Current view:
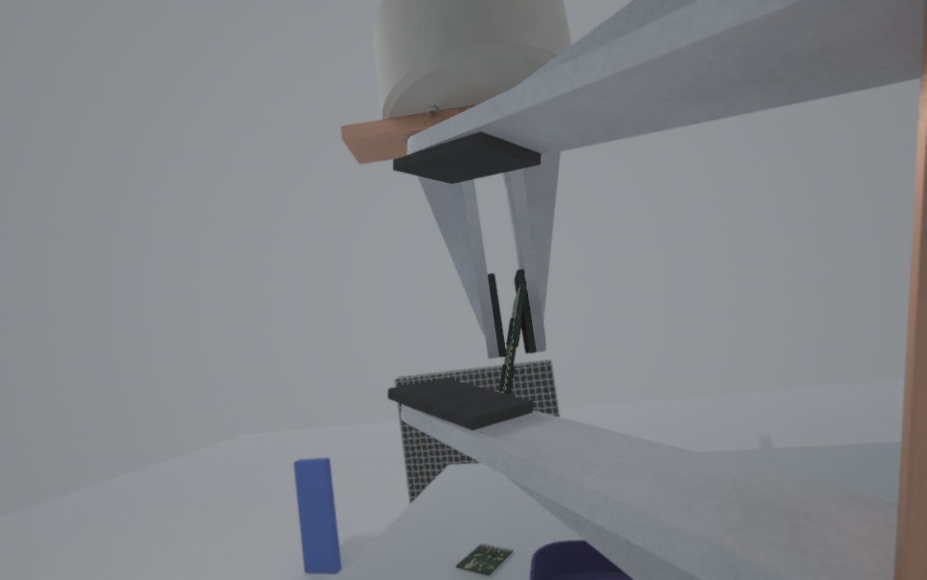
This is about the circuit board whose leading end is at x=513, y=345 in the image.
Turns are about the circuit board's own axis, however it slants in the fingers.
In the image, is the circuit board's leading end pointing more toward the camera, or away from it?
Toward
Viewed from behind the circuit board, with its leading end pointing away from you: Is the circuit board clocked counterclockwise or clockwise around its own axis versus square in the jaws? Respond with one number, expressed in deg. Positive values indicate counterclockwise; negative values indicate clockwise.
17
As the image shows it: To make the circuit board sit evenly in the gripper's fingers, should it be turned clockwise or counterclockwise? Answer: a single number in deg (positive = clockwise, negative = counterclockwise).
-17
